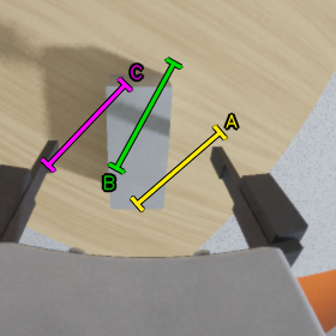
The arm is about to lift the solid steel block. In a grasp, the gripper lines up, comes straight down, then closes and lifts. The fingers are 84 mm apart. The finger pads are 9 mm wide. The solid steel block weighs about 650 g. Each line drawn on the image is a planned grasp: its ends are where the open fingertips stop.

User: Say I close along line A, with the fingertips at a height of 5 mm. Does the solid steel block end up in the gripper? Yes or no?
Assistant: No
